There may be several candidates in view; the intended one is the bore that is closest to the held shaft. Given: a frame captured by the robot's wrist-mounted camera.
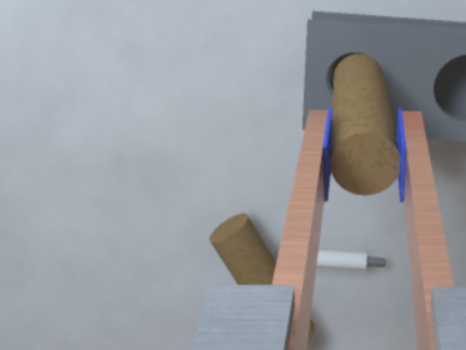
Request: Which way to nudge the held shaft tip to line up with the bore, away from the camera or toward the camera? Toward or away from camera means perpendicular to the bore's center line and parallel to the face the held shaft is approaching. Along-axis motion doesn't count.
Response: Away
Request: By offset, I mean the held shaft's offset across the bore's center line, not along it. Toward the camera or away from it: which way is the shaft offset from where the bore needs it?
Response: Toward
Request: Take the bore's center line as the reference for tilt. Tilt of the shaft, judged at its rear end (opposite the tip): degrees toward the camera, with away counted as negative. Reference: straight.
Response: -4.0°
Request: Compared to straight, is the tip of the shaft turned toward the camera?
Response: Yes
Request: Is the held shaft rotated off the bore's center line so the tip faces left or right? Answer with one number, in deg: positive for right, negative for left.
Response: -2.7
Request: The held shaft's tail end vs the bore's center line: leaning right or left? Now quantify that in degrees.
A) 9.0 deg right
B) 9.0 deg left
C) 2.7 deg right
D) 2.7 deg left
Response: C
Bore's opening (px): [354, 80]
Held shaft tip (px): [358, 77]
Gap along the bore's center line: 1.1 mm
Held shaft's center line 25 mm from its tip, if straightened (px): [358, 94]
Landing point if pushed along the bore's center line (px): [358, 76]
